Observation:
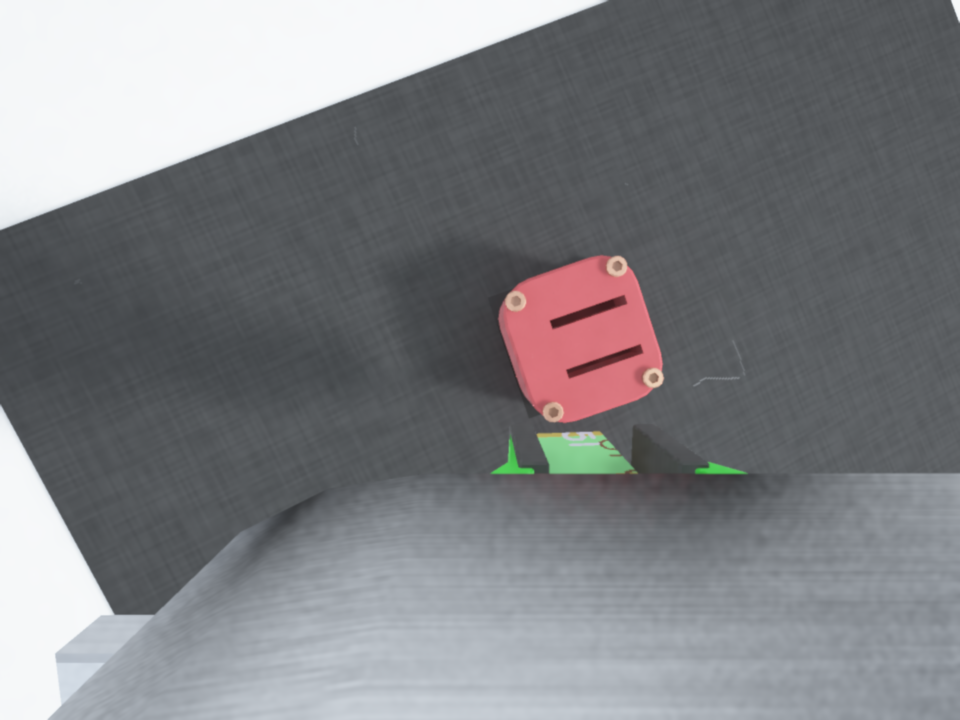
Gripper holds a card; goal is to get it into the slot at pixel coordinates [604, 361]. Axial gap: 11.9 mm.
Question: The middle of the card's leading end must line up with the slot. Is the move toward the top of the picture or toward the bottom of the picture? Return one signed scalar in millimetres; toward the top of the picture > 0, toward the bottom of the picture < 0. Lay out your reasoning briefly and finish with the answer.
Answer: Leading end at (559, 436), slot at (604, 361)
Gap along the axis ≈ 11.9 mm
Pushed straight in, it lands at (553, 428)
Its miss has a component of 66.5 px toward the bottom of the picture
Scale that way ≈ 3.12 px/mm
Offset = 66.5 / 3.12 = 21.3 mm
Answer: +21.3

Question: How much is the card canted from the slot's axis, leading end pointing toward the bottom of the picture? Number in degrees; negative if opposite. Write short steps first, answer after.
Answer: Leading end at (559, 436)
20 mm back along its center line: (581, 467)
If it were straight, that would be at (574, 453)
The difference has a component of 14.8 px toward the bottom of the picture
At about 3.92 px/mm, that's 14.8 / 3.92 = 3.8 mm
Its tail end leans asin(3.8 / 20) = 11° that way, so its leading end points toward the top of the picture
Answer: -11

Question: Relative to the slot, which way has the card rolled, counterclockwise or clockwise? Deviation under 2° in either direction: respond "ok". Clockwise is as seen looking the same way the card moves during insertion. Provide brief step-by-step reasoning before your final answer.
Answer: Across its leading end, its midline runs from (519, 437) to (599, 434)
Matched to the slot, that would run from (521, 449) to (598, 422)
So it's rolled about 19° clockwise
Answer: clockwise

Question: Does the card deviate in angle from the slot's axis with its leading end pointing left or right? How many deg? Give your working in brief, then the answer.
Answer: Leading end at (559, 436)
20 mm back along its center line: (581, 467)
If it were straight, that would be at (574, 453)
The difference has a component of 7.6 px right
At about 3.97 px/mm, that's 7.6 / 3.97 = 1.9 mm
Its tail end leans asin(1.9 / 20) = 5° that way, so its leading end points left
Answer: left, 5°
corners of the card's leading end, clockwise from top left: (519, 434), (599, 431), (599, 437), (519, 440)
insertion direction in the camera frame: [-0.01, -0.05, 1.00]
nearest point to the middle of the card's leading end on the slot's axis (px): (616, 363)
